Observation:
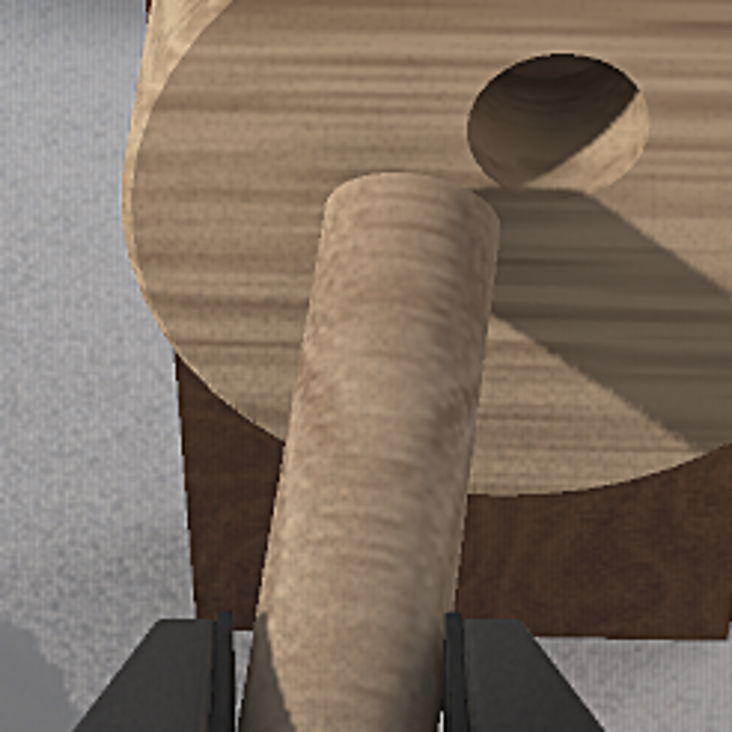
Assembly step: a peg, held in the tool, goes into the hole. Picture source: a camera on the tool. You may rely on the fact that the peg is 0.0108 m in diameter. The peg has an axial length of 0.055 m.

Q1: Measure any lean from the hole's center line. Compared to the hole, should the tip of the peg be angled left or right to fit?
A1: Left.
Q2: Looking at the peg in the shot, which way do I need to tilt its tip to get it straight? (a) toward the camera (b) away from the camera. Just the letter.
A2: b
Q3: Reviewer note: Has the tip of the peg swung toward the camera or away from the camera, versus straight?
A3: The tip has swung 19.0° toward the camera.
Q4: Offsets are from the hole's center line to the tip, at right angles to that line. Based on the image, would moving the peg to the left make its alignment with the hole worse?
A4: Yes
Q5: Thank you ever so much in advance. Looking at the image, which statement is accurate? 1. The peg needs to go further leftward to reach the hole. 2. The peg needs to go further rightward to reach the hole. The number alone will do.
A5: 2
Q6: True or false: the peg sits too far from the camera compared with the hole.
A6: True
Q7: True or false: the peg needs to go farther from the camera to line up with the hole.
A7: False
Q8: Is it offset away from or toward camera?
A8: Away
